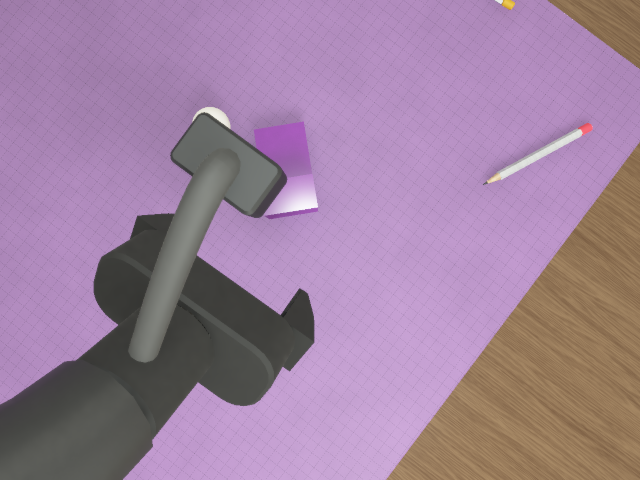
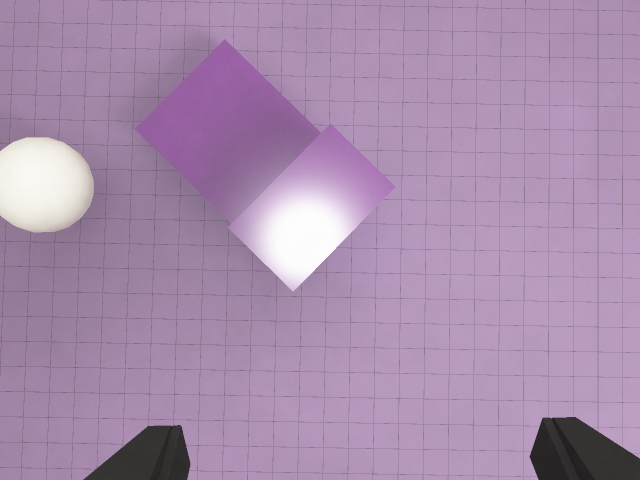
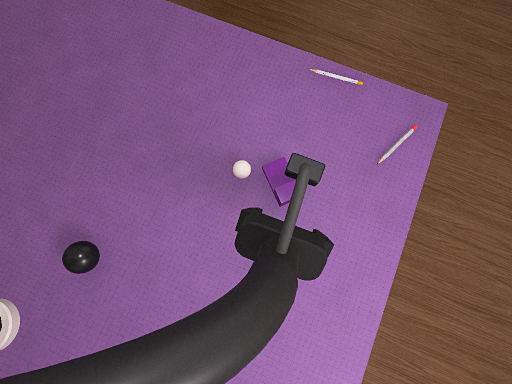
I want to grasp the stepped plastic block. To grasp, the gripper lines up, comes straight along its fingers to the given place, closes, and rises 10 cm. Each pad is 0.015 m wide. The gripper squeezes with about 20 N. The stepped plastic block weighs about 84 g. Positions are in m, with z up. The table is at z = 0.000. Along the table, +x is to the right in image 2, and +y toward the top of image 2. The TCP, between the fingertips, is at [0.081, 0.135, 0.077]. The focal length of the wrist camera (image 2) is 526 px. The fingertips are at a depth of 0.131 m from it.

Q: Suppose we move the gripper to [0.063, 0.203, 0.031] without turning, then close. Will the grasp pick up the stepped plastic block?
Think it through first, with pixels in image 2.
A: Open fingertips: [169, 196] and [424, 191]
Their height above the table: 0.031 m
Way in: clear.
The fingers overlap it by 0.014 m from their tips.
Width at the pads: 0.055 m
Once gripped, the pads press on it head-on.
Weight: about 84 g
Center of mass: [279, 181]
The pads can hold that.
Answer: Yes.

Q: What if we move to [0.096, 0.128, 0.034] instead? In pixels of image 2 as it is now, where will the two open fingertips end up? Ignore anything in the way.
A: [264, 420] and [526, 414]

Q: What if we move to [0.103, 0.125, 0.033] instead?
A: [286, 427] and [547, 422]

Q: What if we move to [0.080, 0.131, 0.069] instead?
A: [190, 449] and [518, 443]
